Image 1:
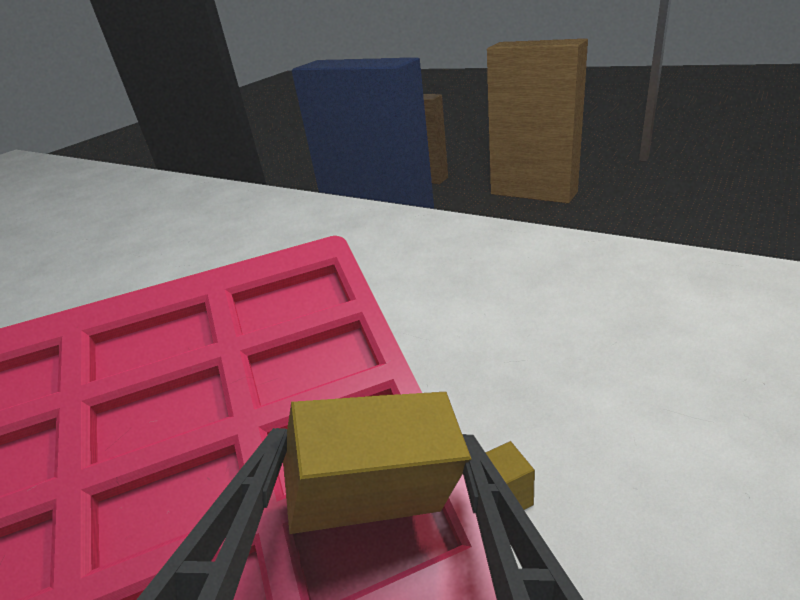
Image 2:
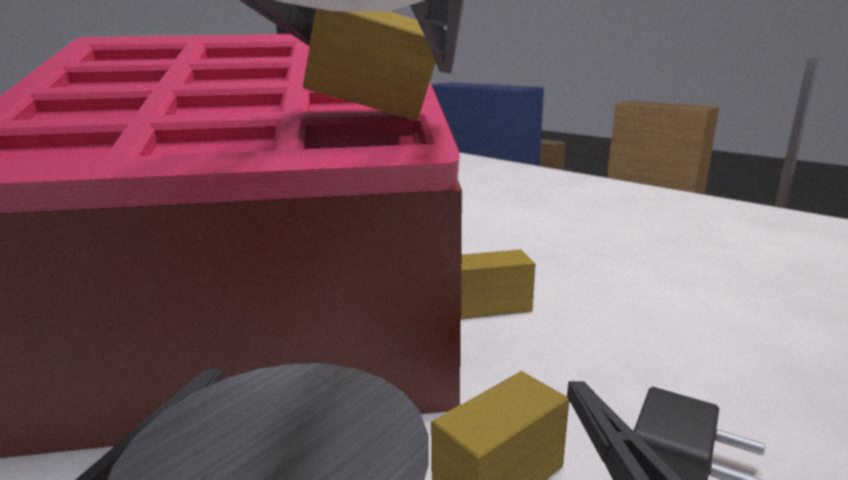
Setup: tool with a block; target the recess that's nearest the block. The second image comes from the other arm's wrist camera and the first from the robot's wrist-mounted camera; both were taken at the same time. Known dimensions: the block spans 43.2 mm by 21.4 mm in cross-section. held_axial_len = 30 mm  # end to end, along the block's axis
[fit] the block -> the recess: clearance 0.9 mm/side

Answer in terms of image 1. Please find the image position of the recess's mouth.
(375, 535)

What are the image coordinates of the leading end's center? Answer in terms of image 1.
(361, 487)

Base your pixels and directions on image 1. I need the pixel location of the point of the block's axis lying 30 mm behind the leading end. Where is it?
(381, 429)

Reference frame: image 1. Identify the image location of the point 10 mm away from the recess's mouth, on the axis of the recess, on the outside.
(373, 523)

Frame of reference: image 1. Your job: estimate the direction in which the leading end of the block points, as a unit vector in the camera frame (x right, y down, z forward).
[-0.22, 0.72, 0.65]

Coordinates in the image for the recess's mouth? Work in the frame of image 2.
(365, 130)

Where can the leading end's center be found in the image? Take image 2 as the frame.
(363, 96)

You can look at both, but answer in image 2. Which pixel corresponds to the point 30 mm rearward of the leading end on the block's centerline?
(382, 15)

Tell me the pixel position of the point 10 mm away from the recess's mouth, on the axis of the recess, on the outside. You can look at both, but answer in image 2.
(364, 105)

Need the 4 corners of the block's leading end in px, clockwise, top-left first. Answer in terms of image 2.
(313, 72), (416, 102), (416, 120), (303, 88)

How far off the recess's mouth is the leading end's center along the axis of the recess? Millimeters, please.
9 mm

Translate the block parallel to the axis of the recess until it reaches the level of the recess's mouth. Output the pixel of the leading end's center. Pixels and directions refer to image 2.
(364, 118)

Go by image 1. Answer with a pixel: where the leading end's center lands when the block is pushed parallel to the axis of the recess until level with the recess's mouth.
(363, 498)

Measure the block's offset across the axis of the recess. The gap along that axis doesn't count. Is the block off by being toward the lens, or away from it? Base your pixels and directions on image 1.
Away from the lens, 11 mm.

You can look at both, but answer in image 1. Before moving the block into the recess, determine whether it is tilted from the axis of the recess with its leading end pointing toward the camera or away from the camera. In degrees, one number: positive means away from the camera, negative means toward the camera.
-3.2

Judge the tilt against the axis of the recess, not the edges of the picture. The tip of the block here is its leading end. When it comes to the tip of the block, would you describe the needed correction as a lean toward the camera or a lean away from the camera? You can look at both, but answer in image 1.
Away

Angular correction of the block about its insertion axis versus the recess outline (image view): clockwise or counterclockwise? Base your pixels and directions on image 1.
counterclockwise

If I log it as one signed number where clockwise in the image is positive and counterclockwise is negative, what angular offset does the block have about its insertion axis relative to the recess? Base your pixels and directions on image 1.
8.5°

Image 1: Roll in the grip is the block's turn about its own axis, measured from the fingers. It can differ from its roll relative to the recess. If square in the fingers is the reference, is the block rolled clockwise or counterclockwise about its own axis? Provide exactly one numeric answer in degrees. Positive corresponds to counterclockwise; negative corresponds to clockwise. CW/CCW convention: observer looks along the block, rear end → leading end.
14.1

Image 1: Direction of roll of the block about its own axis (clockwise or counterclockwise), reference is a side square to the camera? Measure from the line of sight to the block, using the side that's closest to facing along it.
counterclockwise

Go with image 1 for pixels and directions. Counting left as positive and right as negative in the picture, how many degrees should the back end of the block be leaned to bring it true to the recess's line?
15.2°

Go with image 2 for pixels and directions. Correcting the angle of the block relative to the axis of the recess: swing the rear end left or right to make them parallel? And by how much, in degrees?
left, 15.5°

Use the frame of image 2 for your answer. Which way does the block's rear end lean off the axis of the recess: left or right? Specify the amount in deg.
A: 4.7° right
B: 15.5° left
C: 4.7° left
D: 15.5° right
D
